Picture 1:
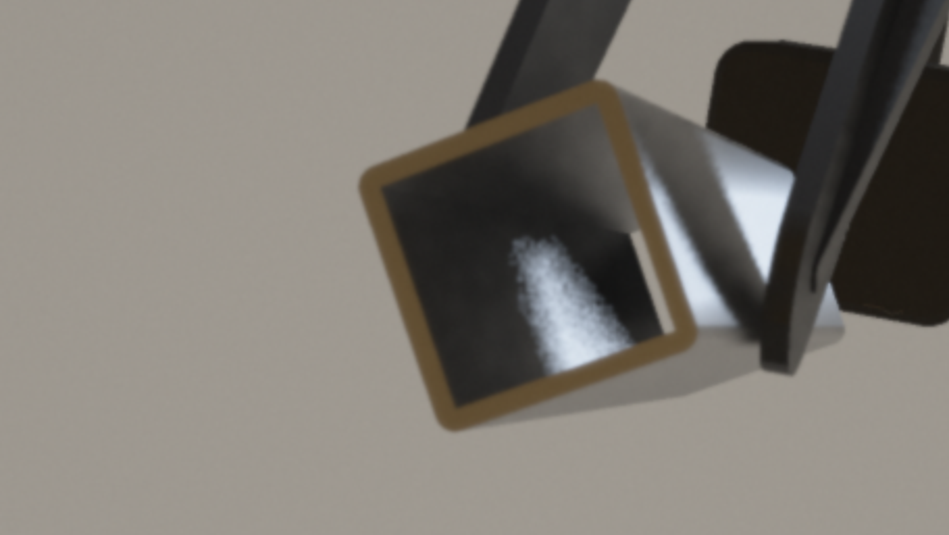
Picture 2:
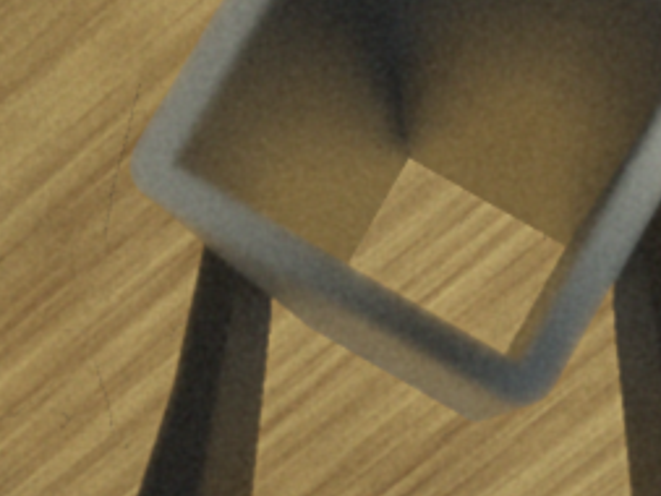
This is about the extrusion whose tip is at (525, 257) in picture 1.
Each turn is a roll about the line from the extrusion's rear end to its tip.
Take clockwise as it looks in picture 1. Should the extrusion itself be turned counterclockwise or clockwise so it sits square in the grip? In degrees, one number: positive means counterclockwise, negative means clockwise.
-30
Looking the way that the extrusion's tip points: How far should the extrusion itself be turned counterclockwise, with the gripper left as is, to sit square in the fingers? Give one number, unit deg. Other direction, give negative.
30
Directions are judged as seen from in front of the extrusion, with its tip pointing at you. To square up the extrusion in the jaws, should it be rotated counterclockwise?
No
